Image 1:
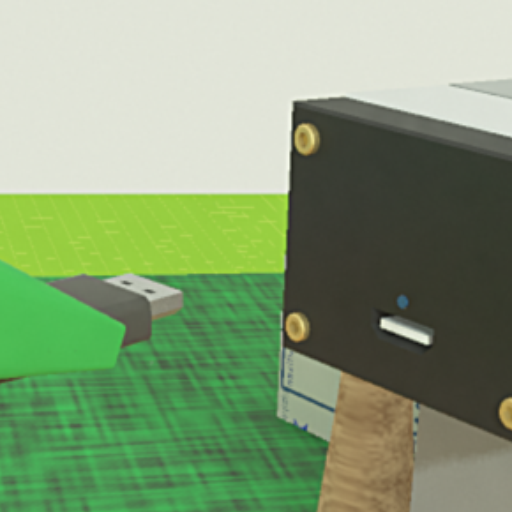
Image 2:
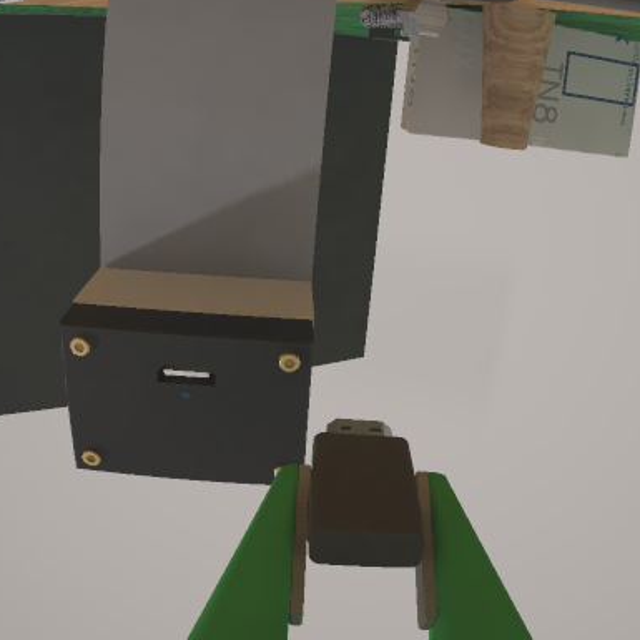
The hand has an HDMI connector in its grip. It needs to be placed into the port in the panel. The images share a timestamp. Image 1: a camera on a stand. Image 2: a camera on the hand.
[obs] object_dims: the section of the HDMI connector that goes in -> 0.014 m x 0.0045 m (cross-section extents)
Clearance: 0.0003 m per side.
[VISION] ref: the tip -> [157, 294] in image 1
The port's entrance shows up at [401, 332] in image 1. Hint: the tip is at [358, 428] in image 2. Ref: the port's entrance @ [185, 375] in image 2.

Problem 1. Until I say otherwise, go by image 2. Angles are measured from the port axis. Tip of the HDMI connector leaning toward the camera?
No
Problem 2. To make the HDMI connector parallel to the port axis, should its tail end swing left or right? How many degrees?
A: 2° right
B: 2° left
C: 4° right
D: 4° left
C
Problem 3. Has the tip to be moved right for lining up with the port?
no
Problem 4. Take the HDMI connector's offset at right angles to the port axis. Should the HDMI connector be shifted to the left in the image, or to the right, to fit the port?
It should be shifted to the left.
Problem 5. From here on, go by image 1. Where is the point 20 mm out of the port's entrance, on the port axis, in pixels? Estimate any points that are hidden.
[312, 353]
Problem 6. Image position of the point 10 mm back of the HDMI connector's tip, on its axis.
[112, 307]
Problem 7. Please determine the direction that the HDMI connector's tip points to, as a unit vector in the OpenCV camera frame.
[0.66, -0.33, 0.67]
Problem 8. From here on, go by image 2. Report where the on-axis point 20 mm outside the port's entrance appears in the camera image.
[173, 418]
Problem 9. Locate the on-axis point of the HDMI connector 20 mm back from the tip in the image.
[362, 479]
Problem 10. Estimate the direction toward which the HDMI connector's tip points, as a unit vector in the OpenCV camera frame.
[-0.04, -0.23, 0.97]
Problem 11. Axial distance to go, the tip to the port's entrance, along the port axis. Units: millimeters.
20.6 mm
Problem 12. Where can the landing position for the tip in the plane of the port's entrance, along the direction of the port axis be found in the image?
[350, 382]
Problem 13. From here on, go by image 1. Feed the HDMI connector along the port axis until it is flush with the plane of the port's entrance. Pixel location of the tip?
[247, 277]
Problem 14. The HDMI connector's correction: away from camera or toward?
Toward the camera.
